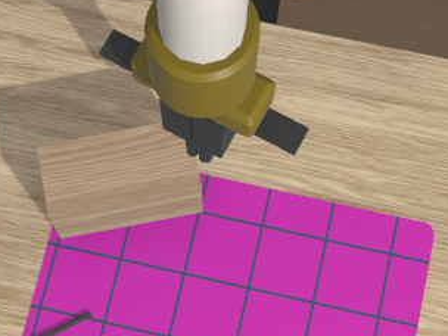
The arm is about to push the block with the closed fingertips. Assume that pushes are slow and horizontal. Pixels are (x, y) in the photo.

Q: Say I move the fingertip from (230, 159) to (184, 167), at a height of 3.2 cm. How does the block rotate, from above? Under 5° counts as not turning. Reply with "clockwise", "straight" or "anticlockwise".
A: straight
